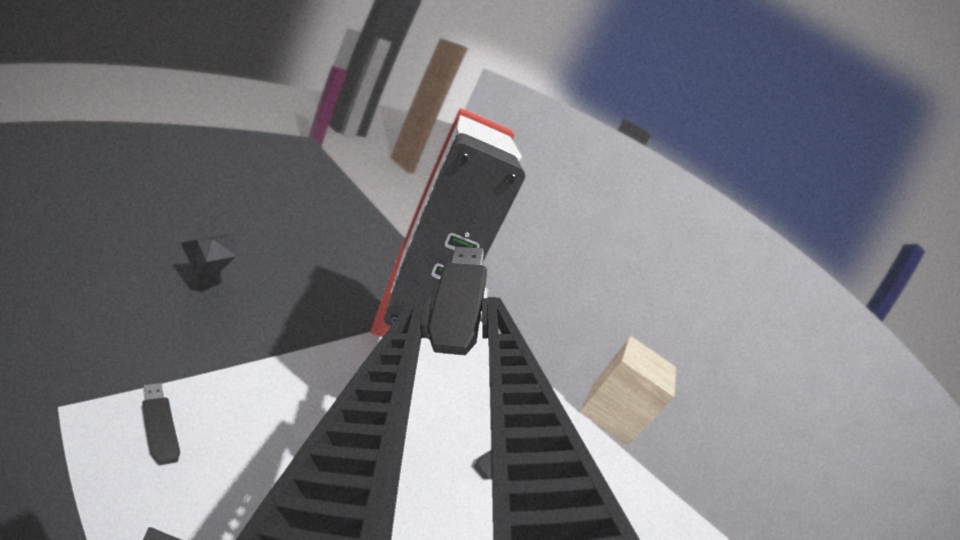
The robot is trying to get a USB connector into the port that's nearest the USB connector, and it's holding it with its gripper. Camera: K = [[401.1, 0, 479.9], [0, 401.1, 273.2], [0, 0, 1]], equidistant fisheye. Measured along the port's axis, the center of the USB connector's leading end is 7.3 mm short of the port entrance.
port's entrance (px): [462, 245]
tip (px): [469, 251]
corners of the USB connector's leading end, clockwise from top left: [455, 246], [483, 248], [483, 256], [455, 254]
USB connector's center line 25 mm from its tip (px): [460, 293]
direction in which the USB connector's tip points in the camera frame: [0.12, -0.69, 0.71]
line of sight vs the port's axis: 24.7°
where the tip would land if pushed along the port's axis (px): [469, 244]
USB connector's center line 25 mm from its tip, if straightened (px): [469, 280]
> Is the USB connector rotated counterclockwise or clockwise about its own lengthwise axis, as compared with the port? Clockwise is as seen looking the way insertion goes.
counterclockwise
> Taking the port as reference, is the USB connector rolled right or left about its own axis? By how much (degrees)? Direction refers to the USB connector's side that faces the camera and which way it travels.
left, 24.2°
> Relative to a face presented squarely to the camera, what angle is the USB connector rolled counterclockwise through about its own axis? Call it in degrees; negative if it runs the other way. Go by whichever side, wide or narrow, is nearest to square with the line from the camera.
10.5
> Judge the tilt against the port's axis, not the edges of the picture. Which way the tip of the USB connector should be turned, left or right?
It should be turned to the left.
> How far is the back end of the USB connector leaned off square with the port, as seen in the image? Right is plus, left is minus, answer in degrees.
-7.4°
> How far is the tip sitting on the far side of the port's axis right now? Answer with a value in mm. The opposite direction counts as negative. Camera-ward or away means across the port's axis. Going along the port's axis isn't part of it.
-1
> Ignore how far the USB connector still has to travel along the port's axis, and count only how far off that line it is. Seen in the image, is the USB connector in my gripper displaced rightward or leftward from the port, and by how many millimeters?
Rightward, 3 mm
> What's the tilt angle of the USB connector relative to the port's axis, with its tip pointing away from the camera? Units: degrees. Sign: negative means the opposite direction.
-15.9
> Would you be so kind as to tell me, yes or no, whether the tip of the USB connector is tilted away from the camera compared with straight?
No
